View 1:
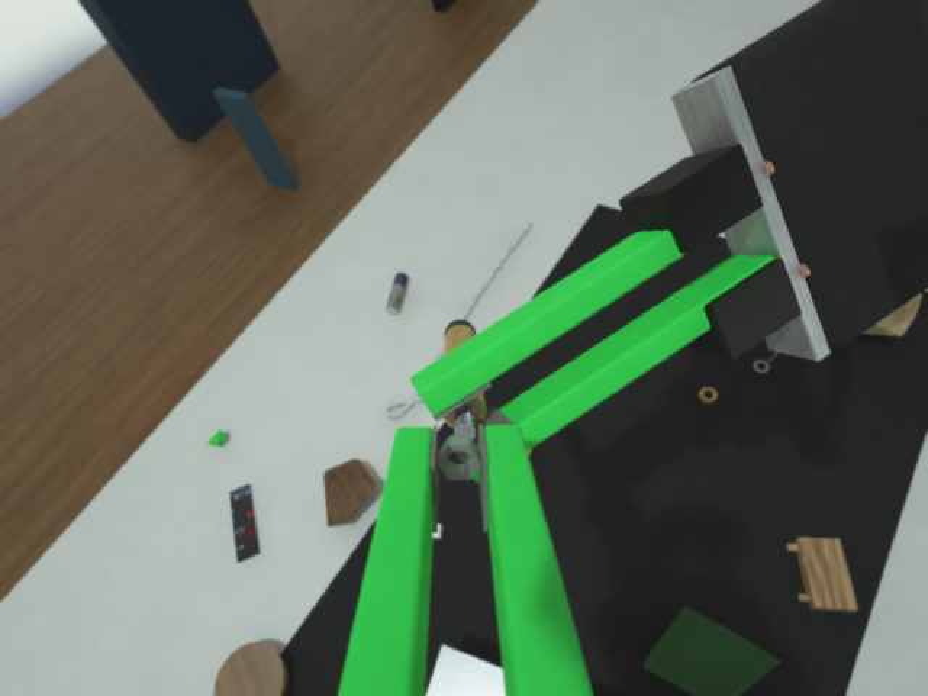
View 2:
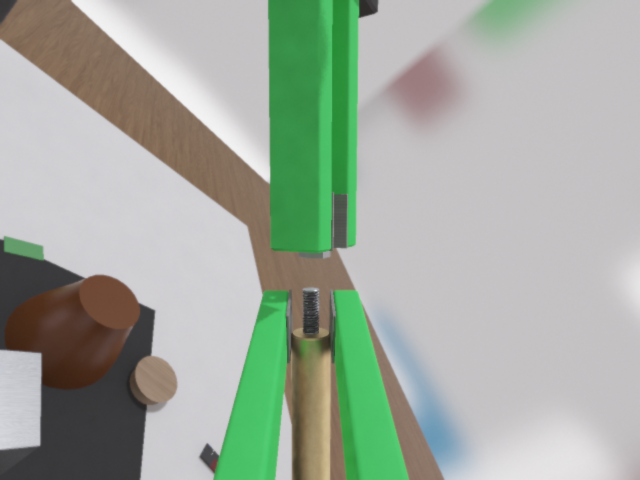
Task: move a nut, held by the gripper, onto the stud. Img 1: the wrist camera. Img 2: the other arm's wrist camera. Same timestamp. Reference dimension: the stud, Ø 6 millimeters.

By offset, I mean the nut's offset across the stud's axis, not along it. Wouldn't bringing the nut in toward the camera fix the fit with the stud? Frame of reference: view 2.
Yes
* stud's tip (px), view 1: (465, 434)
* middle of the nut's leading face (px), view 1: (459, 452)
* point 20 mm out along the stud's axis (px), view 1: (467, 472)
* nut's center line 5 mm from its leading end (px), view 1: (459, 462)
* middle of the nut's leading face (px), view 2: (314, 257)
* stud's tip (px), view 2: (310, 289)
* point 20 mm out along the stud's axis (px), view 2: (310, 231)
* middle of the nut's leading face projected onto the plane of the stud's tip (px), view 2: (314, 288)
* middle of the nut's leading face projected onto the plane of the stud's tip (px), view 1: (458, 433)
